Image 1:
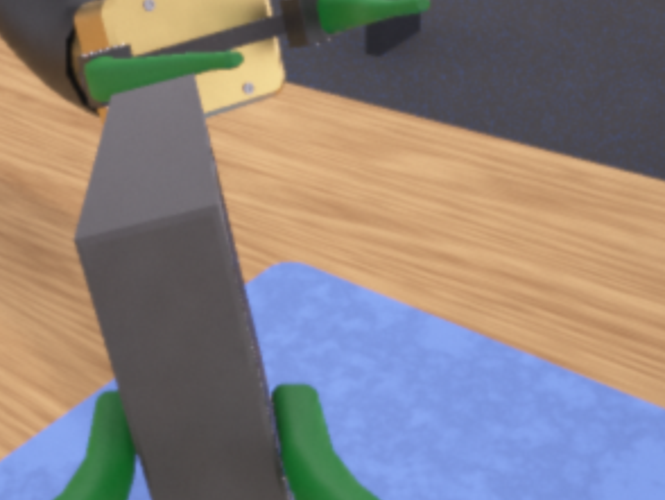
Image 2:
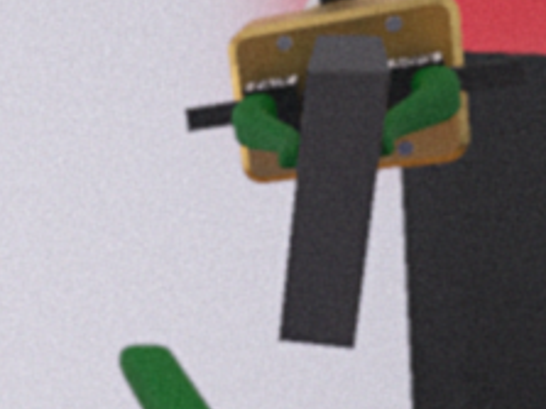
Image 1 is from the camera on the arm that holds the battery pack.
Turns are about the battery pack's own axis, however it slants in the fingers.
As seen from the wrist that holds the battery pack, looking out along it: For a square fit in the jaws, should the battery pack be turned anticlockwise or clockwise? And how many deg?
Clockwise, 11 deg
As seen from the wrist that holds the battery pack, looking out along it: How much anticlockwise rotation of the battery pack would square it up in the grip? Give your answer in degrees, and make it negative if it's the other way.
-11
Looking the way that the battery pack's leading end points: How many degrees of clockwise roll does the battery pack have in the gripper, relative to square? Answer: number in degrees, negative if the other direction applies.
-11
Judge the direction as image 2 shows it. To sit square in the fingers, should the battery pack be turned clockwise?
No
